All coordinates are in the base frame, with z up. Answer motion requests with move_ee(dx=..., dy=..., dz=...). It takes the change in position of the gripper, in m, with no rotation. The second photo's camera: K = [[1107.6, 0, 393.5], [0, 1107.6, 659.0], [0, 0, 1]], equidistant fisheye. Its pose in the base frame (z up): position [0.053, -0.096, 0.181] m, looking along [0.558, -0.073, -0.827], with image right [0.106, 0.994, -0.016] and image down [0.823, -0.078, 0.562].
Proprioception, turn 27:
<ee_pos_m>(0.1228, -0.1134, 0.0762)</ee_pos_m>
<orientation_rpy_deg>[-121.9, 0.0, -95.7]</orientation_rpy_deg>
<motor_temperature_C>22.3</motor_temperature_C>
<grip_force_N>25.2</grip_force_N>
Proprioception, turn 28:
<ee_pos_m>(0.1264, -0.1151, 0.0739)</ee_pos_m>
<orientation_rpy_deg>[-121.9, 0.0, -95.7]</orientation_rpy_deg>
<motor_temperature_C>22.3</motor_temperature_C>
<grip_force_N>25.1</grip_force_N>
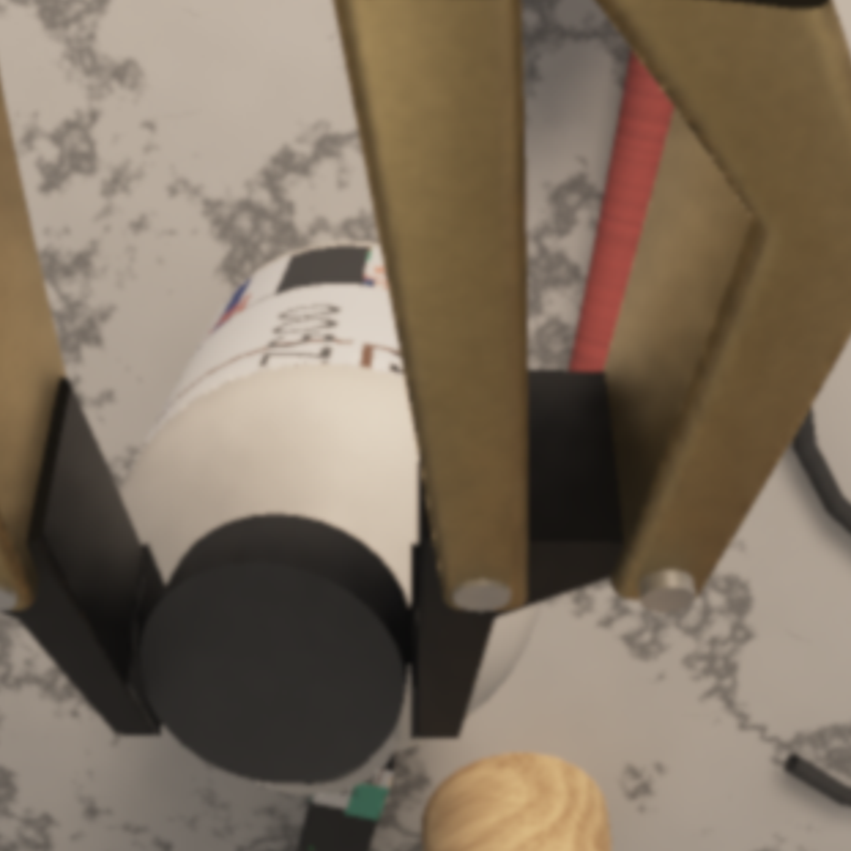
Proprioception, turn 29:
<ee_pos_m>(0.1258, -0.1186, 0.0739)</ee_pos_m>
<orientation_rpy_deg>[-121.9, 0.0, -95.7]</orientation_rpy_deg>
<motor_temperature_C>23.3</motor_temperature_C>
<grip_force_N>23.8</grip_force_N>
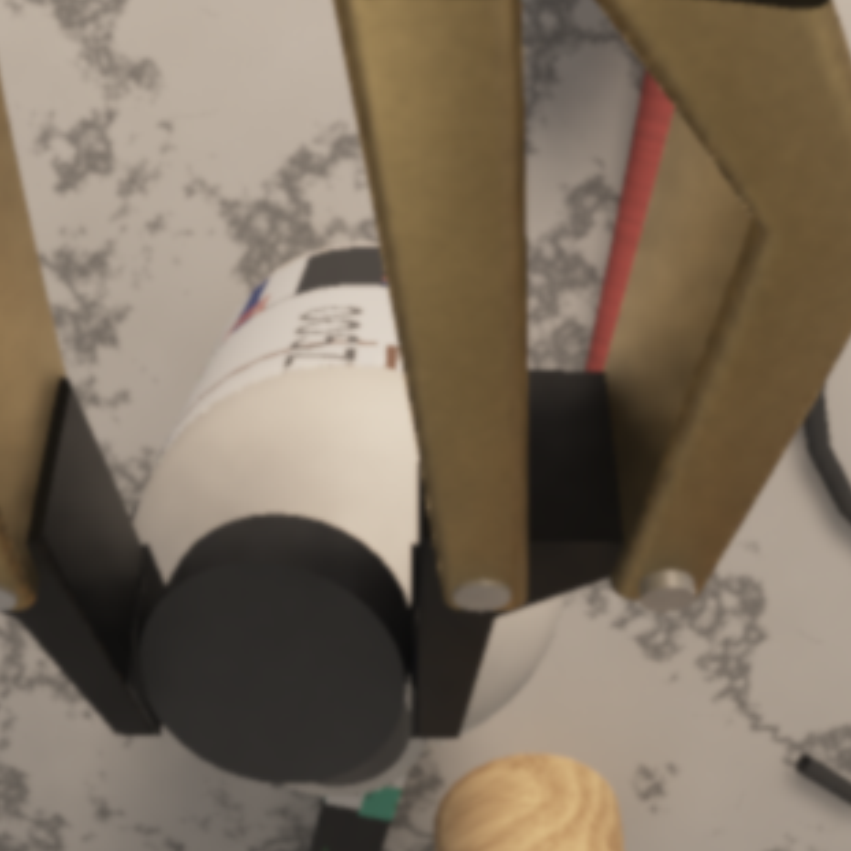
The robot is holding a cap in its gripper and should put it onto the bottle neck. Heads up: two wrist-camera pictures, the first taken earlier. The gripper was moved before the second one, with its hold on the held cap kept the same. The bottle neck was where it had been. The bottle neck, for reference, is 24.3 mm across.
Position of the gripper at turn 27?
(0.1228, -0.1134, 0.0762)
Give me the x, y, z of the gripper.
(0.1258, -0.1186, 0.0739)
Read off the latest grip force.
23.8 N
